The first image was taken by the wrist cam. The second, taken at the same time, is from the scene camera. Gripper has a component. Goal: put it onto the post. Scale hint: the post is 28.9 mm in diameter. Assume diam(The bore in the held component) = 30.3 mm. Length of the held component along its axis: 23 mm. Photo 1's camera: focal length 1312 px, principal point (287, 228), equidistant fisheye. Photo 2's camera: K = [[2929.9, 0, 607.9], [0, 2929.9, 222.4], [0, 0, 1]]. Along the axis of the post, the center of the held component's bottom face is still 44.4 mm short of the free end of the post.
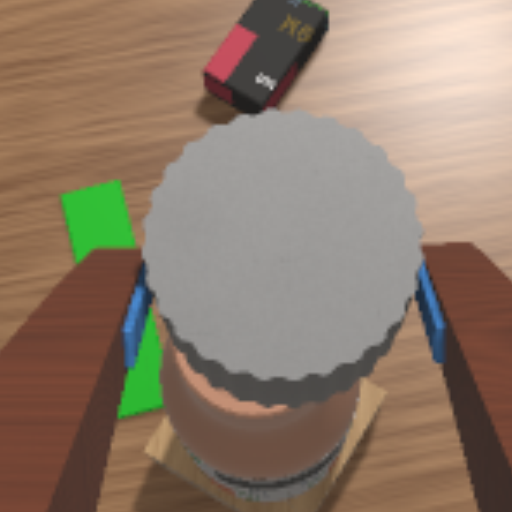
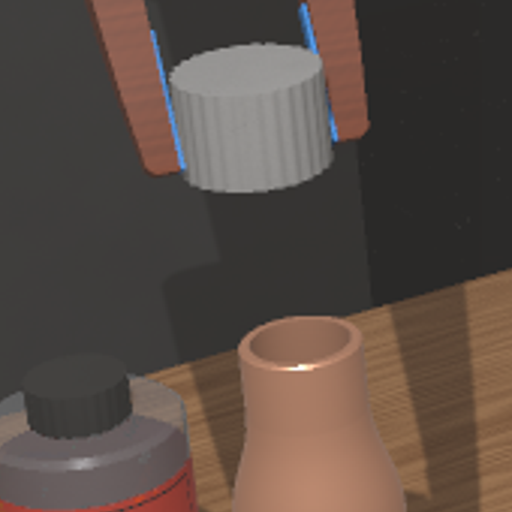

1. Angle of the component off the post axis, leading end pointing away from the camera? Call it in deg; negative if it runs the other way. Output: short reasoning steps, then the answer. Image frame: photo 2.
Leading end at (256, 163)
20 mm back along its center line: (247, 80)
If it were straight, that would be at (247, 80)
The difference has a component of 0.0 px away from the camera
At about 1.5 px/mm, that's 0.0 / 1.5 = 0.0 mm
Its rear end leans asin(0.0 / 20) = 0° that way
Answer: 0
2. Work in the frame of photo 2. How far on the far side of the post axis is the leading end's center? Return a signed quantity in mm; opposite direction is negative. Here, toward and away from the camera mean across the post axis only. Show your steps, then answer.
Leading end at (256, 163), post at (300, 340)
Gap along the axis ≈ 44.4 mm
Pushed straight on, it lands at (277, 341)
Its miss has a component of 2.1 px away from the camera
Scale that way ≈ 1.8 px/mm
Offset = 2.1 / 1.8 = 1.2 mm
Answer: 1.2
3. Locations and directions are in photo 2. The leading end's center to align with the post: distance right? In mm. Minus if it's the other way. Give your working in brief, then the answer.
Leading end at (256, 163), post at (300, 340)
Gap along the axis ≈ 44.4 mm
Pushed straight on, it lands at (277, 341)
Its miss has a component of 23.2 px left
Scale that way ≈ 4.35 px/mm
Offset = 23.2 / 4.35 = 5.3 mm
Answer: 5.3
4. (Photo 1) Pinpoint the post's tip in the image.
(254, 334)
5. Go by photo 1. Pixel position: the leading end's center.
(283, 285)
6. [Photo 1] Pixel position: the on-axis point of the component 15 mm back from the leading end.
(282, 257)
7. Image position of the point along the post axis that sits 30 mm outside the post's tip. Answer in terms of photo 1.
(249, 293)
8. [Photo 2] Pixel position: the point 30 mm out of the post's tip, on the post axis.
(287, 221)
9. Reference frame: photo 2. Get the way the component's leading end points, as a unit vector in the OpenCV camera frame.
[0.06, 0.92, 0.39]
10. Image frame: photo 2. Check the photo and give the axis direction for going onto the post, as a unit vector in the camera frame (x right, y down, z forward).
[0.06, 0.92, 0.39]
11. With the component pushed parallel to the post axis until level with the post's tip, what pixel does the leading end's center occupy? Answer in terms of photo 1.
(284, 346)
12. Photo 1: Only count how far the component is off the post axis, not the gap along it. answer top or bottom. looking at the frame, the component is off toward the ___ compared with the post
bottom
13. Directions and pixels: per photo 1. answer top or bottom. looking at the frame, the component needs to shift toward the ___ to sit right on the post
top
